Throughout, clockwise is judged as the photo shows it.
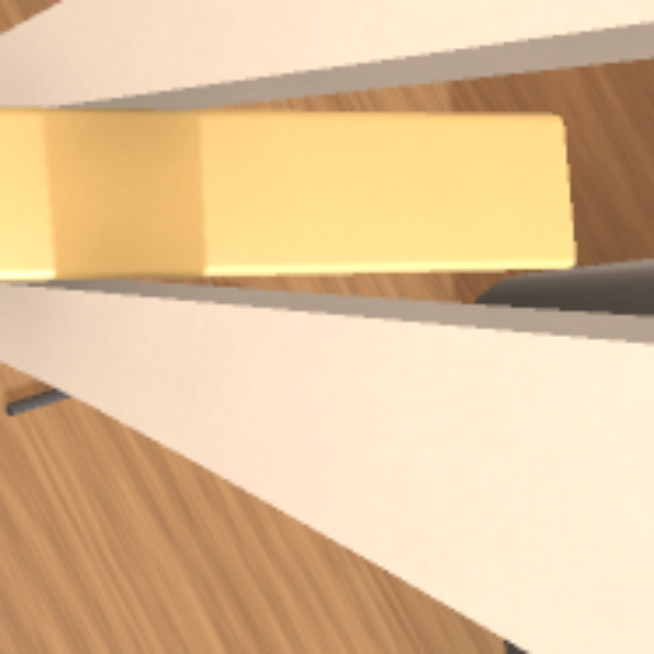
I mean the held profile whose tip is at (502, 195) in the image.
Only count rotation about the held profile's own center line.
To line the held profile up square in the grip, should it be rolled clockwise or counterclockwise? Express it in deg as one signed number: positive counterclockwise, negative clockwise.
-3
